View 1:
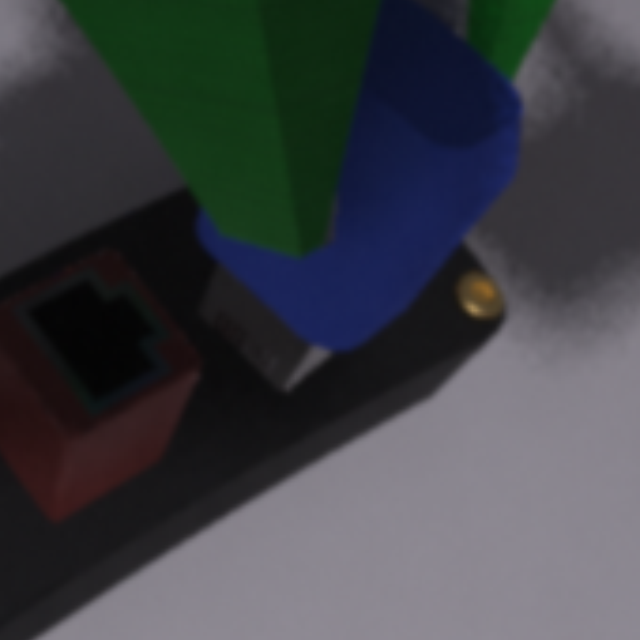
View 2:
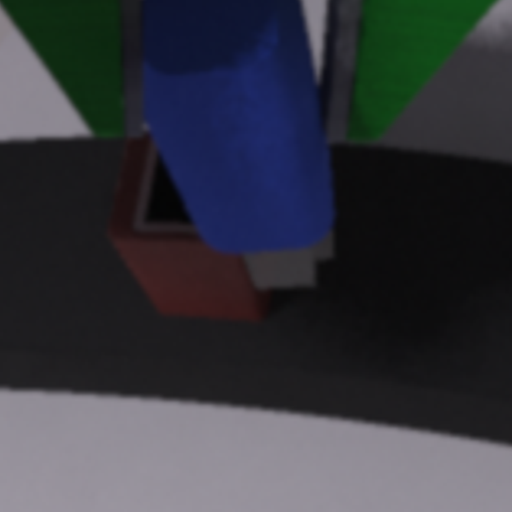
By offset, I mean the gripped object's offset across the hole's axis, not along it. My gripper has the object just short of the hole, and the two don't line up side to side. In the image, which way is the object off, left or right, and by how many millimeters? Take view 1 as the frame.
Right, 15 mm
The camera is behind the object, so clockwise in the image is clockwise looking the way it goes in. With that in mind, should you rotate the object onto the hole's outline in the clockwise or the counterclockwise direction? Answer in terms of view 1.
Rotate it in the clockwise direction.
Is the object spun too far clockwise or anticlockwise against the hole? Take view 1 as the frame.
anticlockwise
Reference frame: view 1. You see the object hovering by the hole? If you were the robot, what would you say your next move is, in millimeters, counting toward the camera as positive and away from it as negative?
+6 mm
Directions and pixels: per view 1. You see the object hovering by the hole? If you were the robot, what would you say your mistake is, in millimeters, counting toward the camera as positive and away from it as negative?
-6 mm
